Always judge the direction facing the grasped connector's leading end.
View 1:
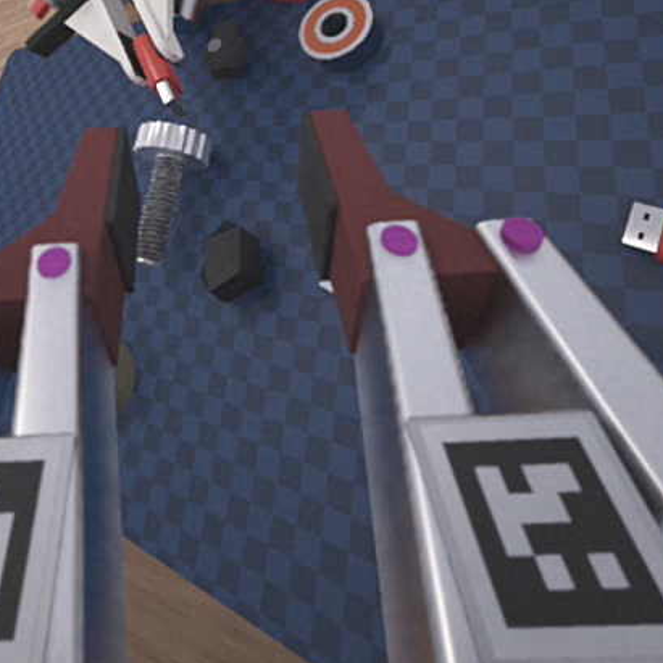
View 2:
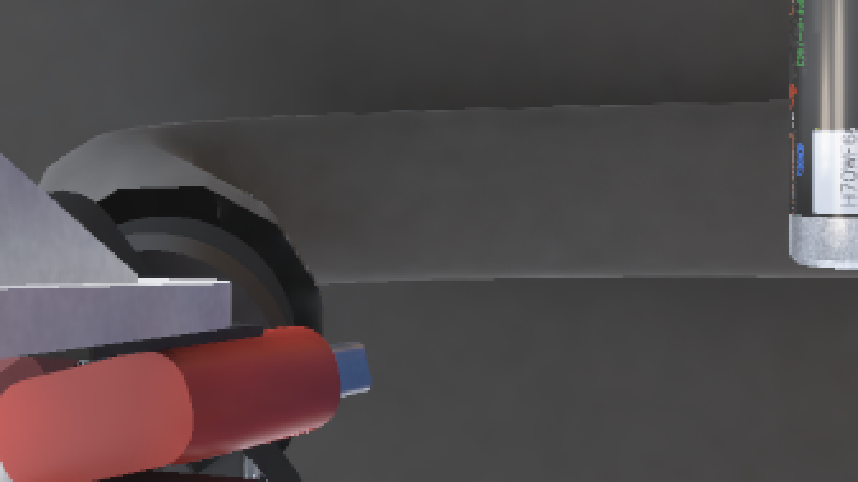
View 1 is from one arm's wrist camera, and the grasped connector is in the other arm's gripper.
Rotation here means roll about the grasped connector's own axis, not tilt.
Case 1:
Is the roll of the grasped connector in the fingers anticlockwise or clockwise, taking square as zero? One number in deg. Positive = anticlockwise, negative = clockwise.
-14
